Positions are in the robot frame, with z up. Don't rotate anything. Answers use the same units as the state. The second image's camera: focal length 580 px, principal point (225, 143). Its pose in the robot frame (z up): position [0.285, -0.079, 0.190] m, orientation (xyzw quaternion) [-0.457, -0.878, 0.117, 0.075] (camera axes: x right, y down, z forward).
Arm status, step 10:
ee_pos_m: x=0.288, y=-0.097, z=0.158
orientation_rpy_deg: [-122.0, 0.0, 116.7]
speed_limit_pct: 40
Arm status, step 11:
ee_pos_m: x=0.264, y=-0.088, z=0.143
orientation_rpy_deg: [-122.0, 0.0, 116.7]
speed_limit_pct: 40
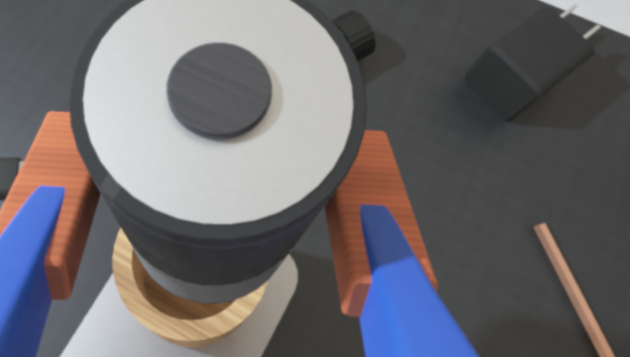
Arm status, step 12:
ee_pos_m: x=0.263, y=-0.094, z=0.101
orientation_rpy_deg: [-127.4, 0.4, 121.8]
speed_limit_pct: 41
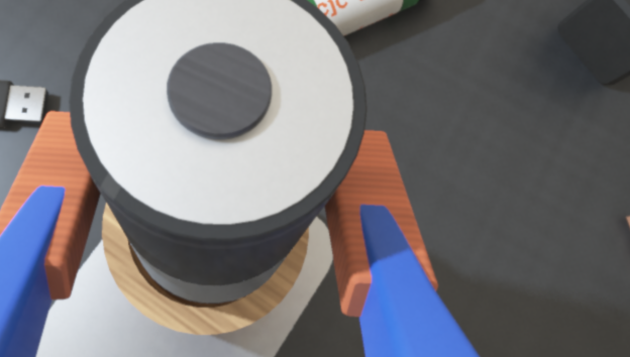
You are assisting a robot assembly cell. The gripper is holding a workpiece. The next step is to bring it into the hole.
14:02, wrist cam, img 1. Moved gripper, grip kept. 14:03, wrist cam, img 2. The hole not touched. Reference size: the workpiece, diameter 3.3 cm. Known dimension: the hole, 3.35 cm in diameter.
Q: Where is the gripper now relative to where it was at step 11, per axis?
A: x=-0.001, y=-0.006, z=-0.042

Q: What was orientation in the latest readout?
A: [-127.4, 0.4, 121.8]

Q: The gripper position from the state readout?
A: x=0.263, y=-0.094, z=0.101
